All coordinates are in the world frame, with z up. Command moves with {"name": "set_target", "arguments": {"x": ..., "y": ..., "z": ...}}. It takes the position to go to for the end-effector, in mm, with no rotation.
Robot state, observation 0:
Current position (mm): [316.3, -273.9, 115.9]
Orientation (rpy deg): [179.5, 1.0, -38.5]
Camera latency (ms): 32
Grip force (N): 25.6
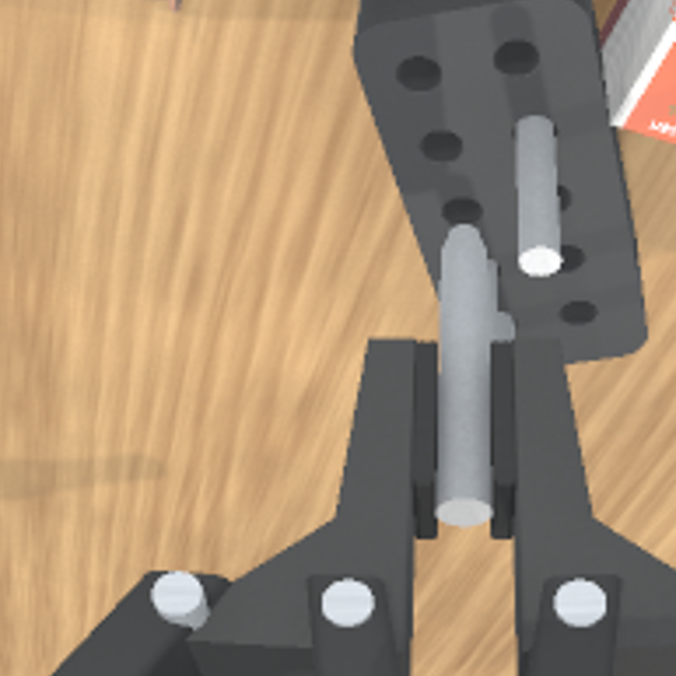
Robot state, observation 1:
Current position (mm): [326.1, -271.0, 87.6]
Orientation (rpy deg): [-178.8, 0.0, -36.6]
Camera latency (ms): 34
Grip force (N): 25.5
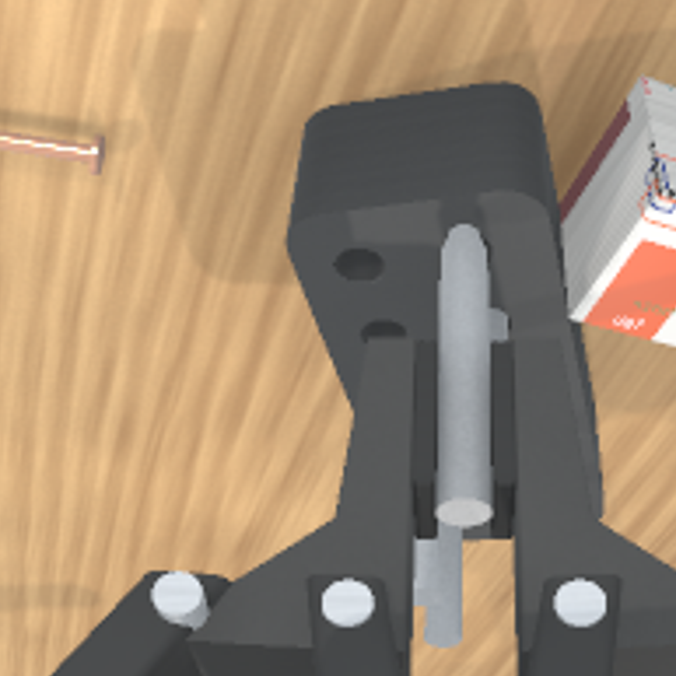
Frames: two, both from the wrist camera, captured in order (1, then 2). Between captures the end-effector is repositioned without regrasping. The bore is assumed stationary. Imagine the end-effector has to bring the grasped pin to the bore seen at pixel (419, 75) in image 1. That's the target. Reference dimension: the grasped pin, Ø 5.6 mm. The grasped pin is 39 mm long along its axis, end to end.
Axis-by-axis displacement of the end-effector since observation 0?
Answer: [9.8, 2.9, -28.3]
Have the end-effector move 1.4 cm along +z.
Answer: {"name": "set_target", "arguments": {"x": 326.1, "y": -271.0, "z": 101.6}}
